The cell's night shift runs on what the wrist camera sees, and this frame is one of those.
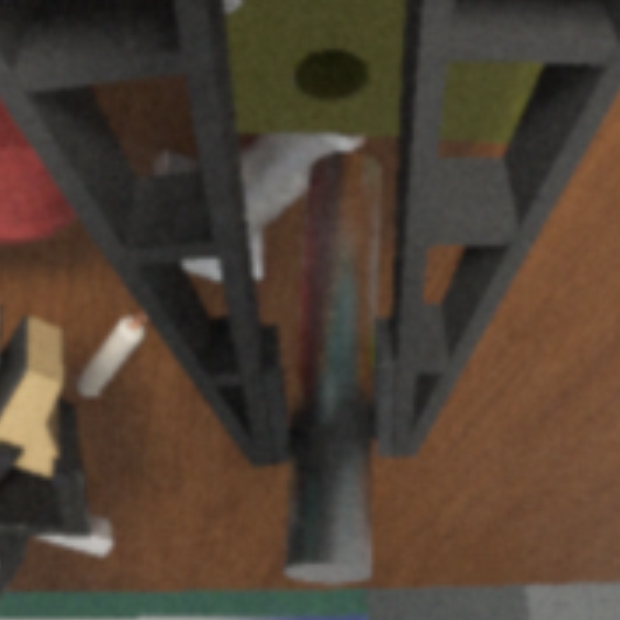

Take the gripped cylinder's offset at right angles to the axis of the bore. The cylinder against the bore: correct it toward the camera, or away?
toward the camera
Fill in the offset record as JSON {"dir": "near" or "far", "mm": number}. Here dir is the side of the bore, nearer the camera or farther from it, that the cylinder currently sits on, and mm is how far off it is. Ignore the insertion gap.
{"dir": "far", "mm": 3.4}
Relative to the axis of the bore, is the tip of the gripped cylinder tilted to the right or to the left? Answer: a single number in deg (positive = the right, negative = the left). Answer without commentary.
+6
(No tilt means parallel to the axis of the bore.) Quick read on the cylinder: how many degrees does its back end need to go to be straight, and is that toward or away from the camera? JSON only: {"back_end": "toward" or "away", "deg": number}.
{"back_end": "toward", "deg": 2}
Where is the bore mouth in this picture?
(330, 77)
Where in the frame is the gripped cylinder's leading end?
(345, 172)
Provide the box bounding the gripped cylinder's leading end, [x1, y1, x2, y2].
[309, 150, 382, 193]
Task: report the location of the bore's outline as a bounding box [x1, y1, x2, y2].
[293, 51, 367, 102]
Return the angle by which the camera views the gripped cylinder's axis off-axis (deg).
53 deg
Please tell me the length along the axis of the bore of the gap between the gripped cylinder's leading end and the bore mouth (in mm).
21.5 mm
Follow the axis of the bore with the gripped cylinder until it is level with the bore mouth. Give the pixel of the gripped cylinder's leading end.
(340, 88)
